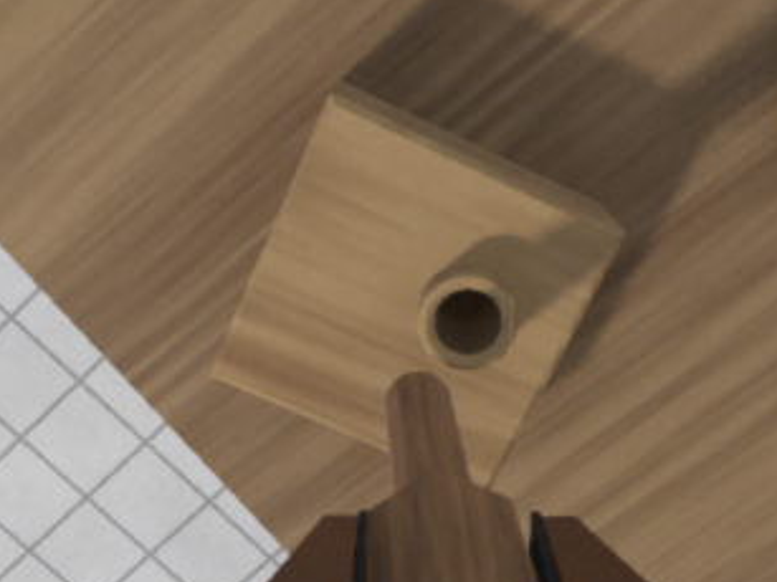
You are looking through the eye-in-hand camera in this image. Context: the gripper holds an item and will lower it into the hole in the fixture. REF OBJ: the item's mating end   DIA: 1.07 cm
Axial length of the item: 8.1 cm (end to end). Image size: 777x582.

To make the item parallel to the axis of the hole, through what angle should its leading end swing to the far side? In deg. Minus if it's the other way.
+1
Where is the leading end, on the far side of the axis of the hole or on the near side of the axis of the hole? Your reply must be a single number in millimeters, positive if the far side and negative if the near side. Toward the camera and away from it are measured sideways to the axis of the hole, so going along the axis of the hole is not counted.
+9
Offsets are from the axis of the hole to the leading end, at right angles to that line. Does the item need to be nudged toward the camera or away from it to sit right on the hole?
Toward it
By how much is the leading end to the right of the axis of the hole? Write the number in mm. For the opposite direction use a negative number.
-10
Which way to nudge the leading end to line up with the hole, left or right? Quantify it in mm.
right, 10 mm
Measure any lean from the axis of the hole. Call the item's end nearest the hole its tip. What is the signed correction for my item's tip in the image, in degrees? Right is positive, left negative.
2°
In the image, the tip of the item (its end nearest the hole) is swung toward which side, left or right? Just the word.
left
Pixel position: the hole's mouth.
(468, 324)
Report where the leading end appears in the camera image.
(417, 400)
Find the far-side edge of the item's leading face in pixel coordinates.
(420, 424)
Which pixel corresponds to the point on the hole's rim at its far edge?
(471, 356)
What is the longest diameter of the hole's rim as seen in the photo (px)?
69 px
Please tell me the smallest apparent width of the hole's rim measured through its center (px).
66 px
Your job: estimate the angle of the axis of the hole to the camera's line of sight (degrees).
16 degrees
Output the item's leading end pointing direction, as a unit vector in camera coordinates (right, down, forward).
[-0.04, -0.34, 0.94]
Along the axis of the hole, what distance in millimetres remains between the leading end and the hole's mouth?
10 mm
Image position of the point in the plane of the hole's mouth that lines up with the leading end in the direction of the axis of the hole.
(416, 381)
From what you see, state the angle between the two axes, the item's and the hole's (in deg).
3 degrees
